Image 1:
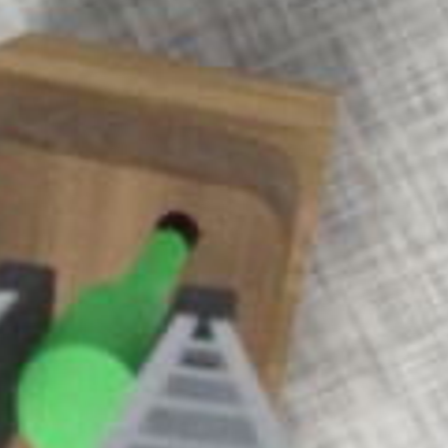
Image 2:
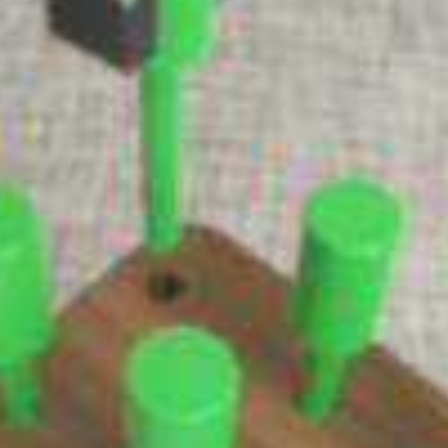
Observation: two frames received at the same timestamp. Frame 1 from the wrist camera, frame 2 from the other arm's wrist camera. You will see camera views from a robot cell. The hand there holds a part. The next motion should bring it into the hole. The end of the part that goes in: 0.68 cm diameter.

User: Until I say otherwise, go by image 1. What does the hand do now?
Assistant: It's lined up and straight, so guide it straight in.
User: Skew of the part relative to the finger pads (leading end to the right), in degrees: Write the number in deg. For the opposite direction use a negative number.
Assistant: 0
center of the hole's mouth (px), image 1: (177, 232)
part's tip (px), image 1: (166, 251)
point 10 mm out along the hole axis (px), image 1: (169, 246)
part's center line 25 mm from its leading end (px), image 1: (144, 289)
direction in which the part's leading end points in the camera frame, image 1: [0.06, -0.20, 0.98]
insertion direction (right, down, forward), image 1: [0.07, -0.22, 0.97]
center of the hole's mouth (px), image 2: (162, 285)
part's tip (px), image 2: (161, 236)
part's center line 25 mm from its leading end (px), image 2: (160, 143)
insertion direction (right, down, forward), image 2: [-0.02, 0.55, 0.84]
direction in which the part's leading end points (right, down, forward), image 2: [-0.01, 0.55, 0.83]
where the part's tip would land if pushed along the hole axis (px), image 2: (160, 284)
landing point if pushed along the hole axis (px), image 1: (177, 230)
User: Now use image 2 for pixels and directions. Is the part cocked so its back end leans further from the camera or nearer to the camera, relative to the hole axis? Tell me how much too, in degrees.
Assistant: 0 deg
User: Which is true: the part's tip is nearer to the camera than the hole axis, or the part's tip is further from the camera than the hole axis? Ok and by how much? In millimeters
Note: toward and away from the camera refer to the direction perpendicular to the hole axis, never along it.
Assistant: 0.3 mm further
